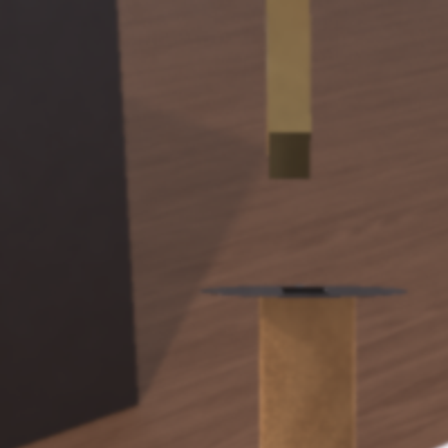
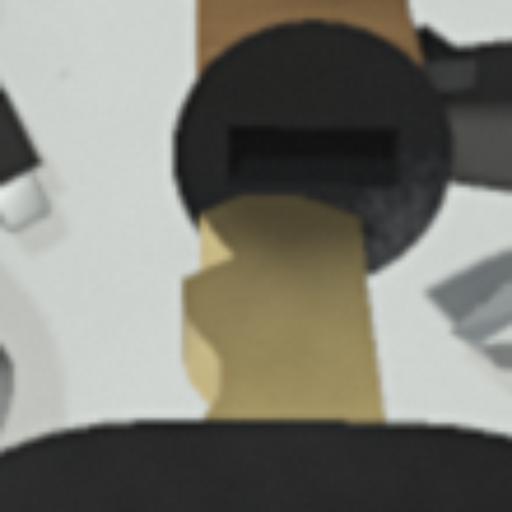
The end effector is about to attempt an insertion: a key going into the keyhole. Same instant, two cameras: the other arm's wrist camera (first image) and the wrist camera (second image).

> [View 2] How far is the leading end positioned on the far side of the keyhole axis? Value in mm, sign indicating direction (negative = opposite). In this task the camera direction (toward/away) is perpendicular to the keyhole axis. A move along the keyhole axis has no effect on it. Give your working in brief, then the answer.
View 2: leading end at (269,221), keyhole at (313,155)
View 1: leading end at (289,179), keyhole at (304,291)
Let g be the gap along the axis, d the offset away from view 2's camera, and s the offset to the right in view 2
s ≈ -2.4 mm
In view 2 it looks 3.0 mm out along the axis: 0.32 g + 0.95 d + 0.02 s = 3.0
In view 1 it looks 7.7 mm out along the axis: 1.0 g - 0.01 d - 0.06 s = 7.7
Solving: g = 7.6 mm, d = 0.7 mm
Answer: 0.7
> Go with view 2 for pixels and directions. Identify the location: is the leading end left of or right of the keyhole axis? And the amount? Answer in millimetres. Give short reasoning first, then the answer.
Leading end at (269,221), keyhole at (313,155)
Gap along the axis ≈ 7.6 mm
Pushed straight in, it lands at (266,171)
Its miss has a component of 47.3 px left
Scale that way ≈ 19.63 px/mm
Offset = 47.3 / 19.63 = 2.4 mm
Answer: 2.4 mm left
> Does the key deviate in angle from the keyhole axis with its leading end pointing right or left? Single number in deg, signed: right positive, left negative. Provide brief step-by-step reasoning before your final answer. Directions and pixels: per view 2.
Leading end at (269,221)
30 mm back along its center line: (283,475)
If it were straight, that would be at (283,472)
The difference has a component of 0.4 px left
At about 24.94 px/mm, that's 0.4 / 24.94 = 0.0 mm
Its tail end leans asin(0.0 / 30) = 0° that way
Answer: 0
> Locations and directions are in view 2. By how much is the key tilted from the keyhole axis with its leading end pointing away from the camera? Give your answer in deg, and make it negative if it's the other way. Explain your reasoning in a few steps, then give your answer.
If it were straight, the key would be seen about 20° from end-on
It's seen about 20° from end-on
Its tail end leans 20 - 20 = 0°
Answer: 0
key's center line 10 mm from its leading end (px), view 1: (286,28)
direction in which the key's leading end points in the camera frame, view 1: [0.00, 0.98, 0.21]
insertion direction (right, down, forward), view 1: [-0.01, 0.98, 0.21]
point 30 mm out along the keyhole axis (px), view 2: (335,380)
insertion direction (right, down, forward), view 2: [-0.08, -0.38, 0.92]
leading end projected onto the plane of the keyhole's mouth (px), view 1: (290,289)
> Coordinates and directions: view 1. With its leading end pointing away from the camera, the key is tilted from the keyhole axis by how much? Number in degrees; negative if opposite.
0
